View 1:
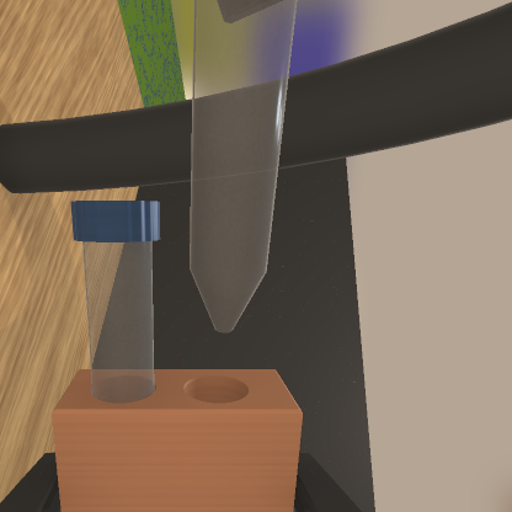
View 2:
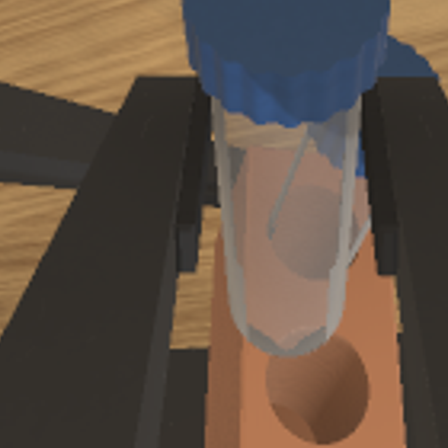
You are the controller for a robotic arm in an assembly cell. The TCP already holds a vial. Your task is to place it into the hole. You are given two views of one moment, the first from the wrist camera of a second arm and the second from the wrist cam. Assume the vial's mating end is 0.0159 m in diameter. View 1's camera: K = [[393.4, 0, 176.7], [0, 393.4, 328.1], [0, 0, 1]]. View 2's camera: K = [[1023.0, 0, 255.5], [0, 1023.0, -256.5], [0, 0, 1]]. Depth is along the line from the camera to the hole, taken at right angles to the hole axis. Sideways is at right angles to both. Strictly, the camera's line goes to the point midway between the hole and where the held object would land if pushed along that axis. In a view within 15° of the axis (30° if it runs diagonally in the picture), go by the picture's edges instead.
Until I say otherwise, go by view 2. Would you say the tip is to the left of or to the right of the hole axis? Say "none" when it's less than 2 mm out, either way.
Left
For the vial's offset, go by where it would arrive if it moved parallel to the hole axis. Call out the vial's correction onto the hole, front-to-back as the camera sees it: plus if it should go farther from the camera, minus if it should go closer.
+5 mm
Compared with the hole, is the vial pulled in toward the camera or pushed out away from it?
Pulled in
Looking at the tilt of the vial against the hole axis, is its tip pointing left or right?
Right
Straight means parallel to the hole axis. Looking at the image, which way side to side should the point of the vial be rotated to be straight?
Left
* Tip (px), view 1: (223, 328)
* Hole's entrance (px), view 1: (216, 388)
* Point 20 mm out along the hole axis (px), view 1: (218, 313)
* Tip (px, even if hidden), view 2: (286, 334)
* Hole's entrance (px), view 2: (317, 383)
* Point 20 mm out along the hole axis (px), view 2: (347, 333)
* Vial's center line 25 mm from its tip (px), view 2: (286, 257)
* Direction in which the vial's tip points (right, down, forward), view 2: [0.02, 0.77, 0.64]
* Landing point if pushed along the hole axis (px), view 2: (263, 381)
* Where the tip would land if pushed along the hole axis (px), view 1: (221, 403)
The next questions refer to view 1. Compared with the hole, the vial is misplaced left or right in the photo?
Right
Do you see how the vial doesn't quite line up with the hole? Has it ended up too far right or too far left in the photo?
It's ended up too far right.
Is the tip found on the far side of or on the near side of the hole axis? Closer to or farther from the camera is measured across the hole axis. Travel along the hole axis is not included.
Near side
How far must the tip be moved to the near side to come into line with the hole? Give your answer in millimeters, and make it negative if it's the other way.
-9
